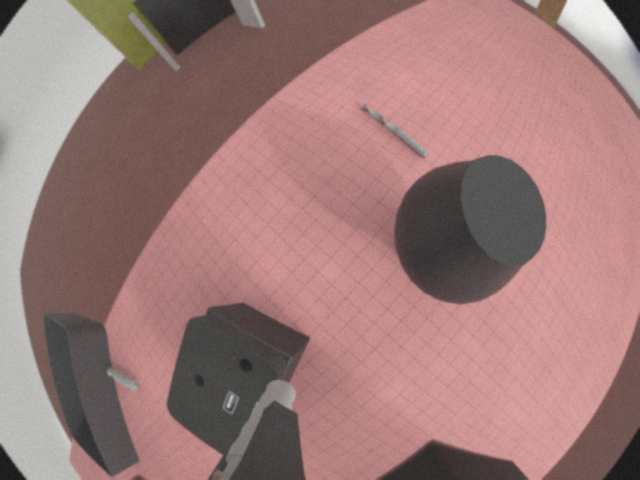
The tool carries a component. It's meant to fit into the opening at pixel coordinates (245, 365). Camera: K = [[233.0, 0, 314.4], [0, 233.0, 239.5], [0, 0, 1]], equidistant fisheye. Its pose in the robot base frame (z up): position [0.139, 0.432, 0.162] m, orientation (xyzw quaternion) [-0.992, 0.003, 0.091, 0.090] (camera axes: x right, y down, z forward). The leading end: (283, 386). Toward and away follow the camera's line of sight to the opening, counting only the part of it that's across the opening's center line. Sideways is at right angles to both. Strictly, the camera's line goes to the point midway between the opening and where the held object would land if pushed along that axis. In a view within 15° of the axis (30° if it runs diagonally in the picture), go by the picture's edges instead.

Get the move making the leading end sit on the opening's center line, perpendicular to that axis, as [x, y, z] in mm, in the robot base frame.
[-19.7, 6.6, 0.0]

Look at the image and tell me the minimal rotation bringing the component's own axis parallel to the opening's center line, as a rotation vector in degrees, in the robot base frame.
[-6, -5, 0]

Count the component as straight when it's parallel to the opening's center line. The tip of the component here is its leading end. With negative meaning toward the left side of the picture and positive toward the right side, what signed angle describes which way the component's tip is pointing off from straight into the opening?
-8°

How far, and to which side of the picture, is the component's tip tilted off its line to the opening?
8° to the left

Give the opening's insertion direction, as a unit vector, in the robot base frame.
[0.00, 0.00, -1.00]
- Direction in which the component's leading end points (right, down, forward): [0.09, 0.07, 0.99]
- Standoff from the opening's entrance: 2.0 mm
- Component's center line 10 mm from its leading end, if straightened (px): (276, 395)
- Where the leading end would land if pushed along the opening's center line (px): (285, 384)
